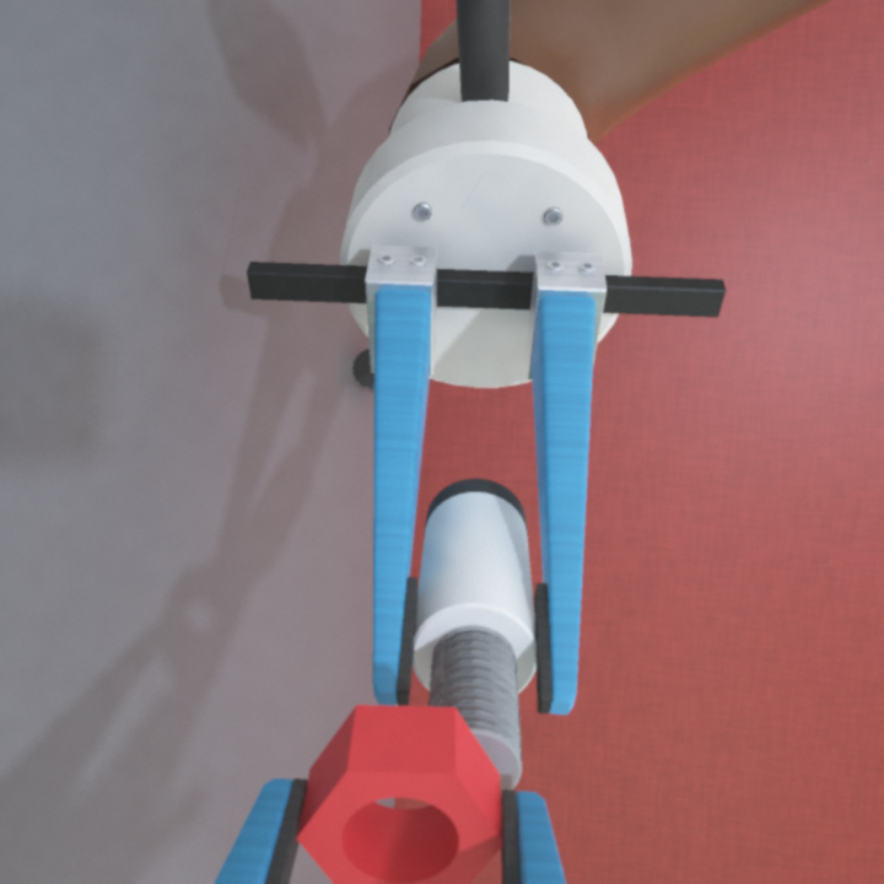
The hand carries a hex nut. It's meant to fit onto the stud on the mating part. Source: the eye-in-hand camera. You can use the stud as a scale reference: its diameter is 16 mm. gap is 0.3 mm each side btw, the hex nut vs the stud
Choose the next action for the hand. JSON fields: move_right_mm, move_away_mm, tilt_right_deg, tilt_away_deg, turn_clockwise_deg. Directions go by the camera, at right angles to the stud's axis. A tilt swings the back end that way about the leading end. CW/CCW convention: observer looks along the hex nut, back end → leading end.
{"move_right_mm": 10.6, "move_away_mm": 0.3, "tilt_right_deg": -2, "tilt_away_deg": 0, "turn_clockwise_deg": 0}
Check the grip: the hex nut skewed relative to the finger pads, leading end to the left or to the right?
Left
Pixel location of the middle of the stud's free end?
[473, 769]
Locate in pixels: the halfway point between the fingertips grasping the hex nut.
[404, 796]
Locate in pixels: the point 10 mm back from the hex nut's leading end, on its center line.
[401, 821]
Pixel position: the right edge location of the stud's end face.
[518, 772]
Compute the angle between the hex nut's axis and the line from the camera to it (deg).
45°
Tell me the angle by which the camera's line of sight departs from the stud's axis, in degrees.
44°
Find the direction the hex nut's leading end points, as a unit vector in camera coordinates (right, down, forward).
[0.01, -0.40, 0.91]
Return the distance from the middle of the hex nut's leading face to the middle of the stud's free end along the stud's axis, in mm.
1 mm
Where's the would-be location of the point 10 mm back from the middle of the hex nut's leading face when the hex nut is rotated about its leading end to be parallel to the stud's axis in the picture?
[399, 820]
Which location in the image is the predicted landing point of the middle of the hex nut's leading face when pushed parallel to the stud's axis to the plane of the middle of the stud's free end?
[405, 763]
